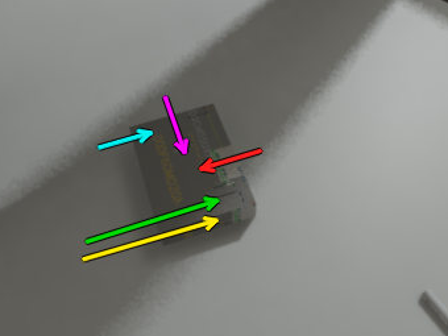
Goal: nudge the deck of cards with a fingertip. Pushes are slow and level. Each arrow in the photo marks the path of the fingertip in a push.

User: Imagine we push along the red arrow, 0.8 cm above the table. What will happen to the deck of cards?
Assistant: It slides along with almost no turn.
